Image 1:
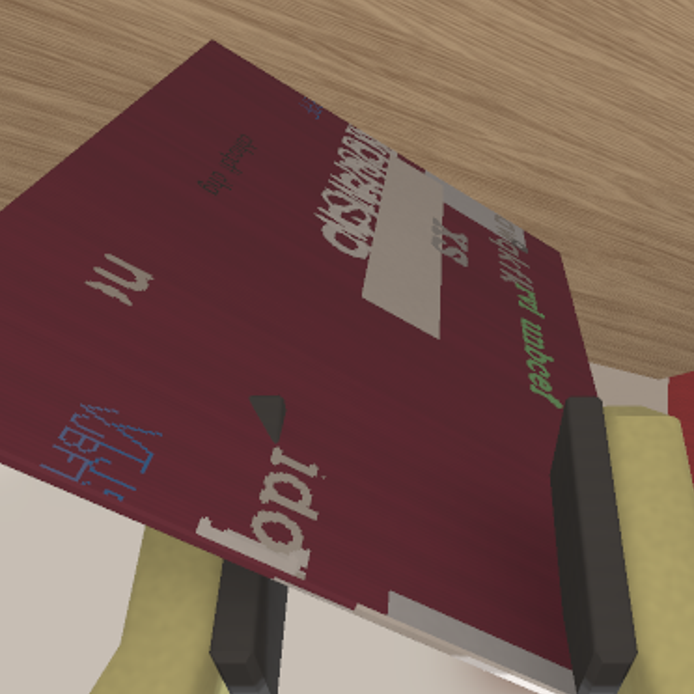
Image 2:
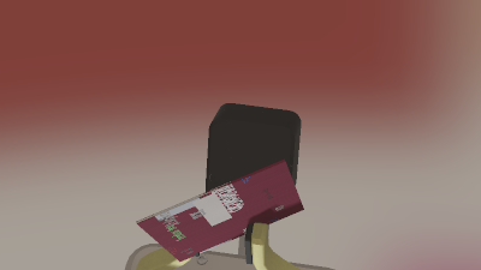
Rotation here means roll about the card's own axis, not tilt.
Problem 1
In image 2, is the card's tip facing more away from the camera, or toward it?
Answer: toward
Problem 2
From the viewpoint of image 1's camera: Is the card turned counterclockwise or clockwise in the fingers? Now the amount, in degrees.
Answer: clockwise, 30 degrees
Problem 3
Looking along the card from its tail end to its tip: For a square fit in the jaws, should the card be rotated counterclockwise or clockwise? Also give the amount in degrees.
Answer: counterclockwise, 30 degrees
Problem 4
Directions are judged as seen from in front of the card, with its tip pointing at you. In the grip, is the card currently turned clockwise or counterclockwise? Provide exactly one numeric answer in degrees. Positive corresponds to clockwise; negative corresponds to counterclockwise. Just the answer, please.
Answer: -30
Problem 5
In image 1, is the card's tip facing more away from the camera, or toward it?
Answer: away
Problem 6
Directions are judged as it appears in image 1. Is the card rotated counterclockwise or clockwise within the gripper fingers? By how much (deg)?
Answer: clockwise, 30 degrees
